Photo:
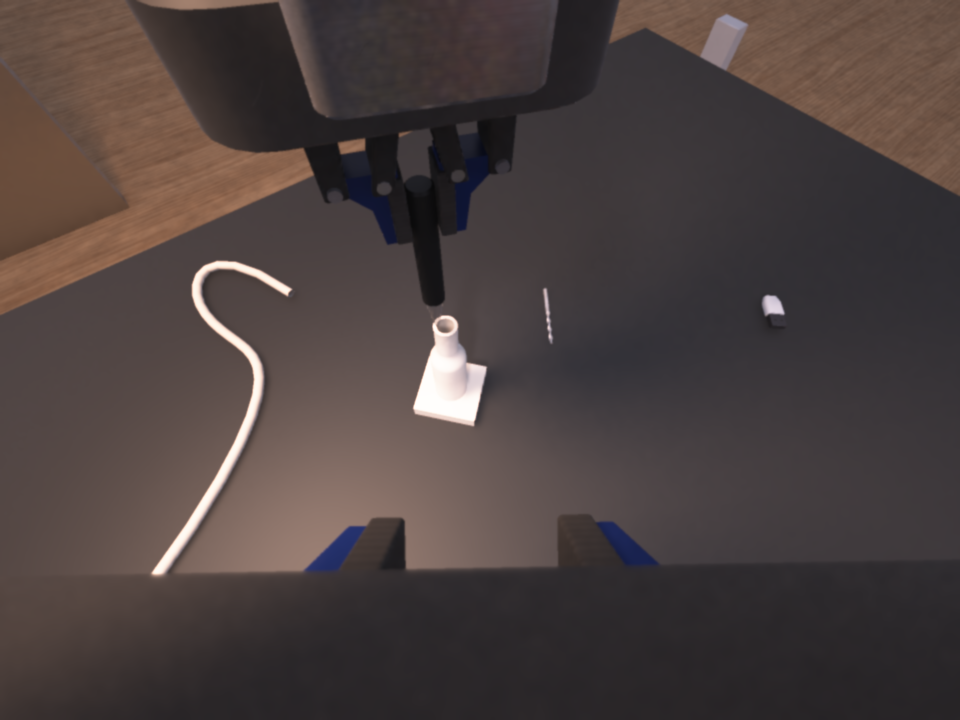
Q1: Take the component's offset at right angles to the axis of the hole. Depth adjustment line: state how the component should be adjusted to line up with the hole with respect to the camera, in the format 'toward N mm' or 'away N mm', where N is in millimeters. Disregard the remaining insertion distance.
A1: away 8.8 mm
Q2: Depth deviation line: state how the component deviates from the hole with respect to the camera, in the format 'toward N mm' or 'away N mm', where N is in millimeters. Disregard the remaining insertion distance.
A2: toward 8.8 mm
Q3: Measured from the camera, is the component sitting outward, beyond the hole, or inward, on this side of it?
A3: Inward
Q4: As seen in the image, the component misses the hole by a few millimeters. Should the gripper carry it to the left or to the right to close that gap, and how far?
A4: To the right, 4.2 mm
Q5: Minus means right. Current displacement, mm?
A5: 4.2 mm
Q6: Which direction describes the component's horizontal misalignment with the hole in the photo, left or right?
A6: Left
